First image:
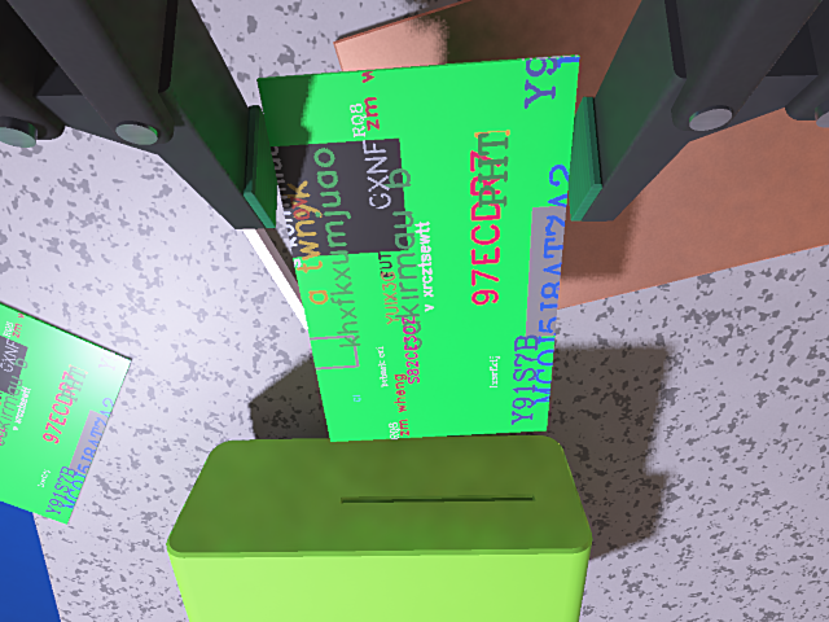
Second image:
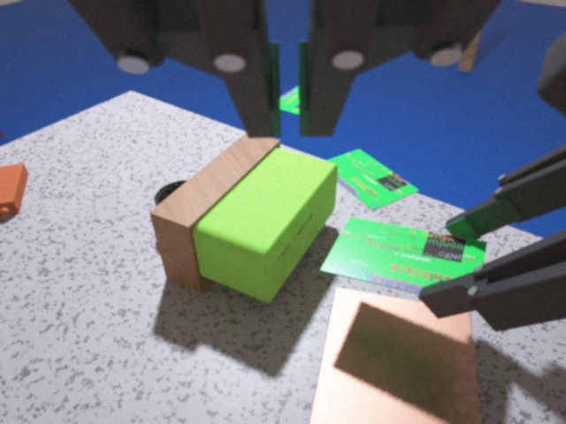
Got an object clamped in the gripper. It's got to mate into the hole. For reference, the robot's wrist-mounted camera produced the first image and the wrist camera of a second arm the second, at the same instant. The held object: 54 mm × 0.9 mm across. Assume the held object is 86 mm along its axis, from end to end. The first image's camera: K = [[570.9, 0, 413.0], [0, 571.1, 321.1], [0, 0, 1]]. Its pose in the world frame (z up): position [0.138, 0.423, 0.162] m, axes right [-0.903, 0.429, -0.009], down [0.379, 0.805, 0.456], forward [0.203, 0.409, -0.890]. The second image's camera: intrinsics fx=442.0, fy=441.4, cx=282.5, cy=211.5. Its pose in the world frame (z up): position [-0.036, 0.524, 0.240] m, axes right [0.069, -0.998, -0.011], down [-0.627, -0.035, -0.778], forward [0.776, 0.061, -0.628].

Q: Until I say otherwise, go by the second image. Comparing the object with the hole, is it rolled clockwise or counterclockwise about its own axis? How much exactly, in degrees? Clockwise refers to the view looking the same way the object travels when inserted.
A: Counterclockwise, 1 degree
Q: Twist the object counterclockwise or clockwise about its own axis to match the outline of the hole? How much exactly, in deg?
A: Clockwise, 1 degree
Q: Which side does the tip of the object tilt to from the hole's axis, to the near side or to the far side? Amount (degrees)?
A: Far side, 3 degrees
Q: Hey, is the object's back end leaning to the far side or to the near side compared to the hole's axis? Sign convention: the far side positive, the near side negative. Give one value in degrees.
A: -3
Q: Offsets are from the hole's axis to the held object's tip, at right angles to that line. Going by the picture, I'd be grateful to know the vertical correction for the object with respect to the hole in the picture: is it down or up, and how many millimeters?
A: Down, 5.5 mm
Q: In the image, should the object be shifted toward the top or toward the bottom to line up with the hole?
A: Toward the bottom
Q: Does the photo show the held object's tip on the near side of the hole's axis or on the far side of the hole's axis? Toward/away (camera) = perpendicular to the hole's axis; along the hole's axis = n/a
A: Near side
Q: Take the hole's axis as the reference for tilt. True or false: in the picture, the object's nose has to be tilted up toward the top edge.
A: True
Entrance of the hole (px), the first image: [437, 498]
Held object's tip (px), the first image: [437, 435]
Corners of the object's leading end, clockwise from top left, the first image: [336, 439], [540, 428], [540, 431], [336, 442]
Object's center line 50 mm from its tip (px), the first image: [427, 258]
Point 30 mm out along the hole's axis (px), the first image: [436, 413]
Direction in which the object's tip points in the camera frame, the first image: [0.07, 0.83, 0.56]
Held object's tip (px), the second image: [336, 241]
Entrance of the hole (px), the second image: [295, 237]
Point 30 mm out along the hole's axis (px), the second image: [337, 251]
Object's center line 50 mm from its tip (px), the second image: [416, 258]
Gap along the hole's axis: 28.9 mm
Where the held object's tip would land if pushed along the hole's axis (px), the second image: [295, 228]
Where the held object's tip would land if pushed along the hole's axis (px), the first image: [438, 519]
